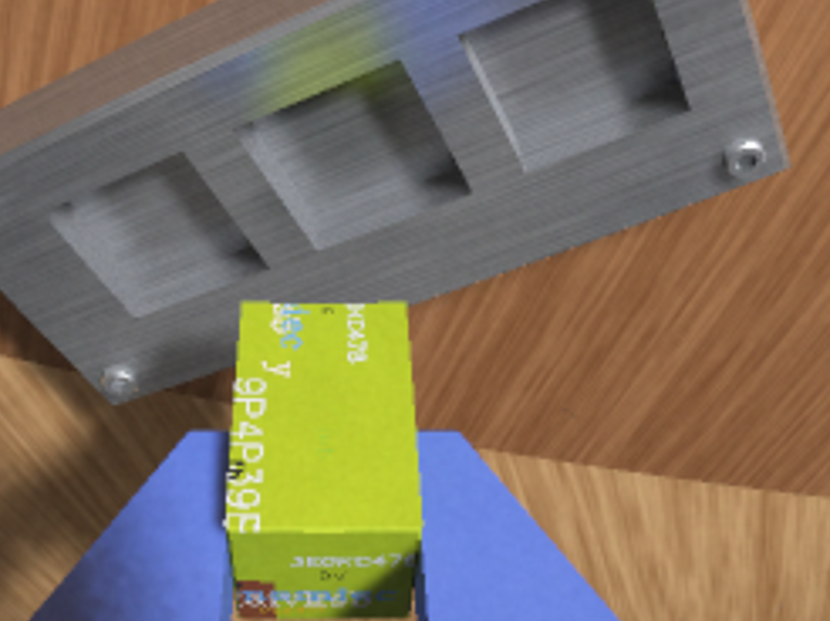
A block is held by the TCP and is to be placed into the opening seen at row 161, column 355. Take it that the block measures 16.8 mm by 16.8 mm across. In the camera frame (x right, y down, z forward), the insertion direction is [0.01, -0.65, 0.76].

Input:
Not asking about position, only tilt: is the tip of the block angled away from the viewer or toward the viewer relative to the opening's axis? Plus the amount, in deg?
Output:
0 degrees
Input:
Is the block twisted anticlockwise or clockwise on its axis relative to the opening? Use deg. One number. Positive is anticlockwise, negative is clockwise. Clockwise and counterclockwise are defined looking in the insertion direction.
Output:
-27
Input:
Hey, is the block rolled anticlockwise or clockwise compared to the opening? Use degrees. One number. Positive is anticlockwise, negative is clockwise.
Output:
-27
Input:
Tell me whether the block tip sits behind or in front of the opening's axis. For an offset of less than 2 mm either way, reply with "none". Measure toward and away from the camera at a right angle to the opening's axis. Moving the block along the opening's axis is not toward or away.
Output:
Behind
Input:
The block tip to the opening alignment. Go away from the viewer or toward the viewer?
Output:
Toward
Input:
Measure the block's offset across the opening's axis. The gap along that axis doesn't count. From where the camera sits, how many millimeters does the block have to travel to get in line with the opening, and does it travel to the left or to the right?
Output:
3 mm, to the right
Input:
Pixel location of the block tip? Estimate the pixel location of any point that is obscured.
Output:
(323, 355)
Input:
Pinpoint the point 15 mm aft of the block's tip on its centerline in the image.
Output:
(323, 468)
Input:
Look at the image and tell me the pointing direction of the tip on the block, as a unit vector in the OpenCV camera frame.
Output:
[0.00, -0.65, 0.76]
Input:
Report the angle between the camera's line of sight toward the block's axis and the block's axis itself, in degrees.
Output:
48
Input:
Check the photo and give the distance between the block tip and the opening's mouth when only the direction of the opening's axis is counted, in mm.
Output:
15
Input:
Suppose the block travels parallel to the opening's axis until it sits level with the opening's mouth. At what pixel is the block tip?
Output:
(325, 261)
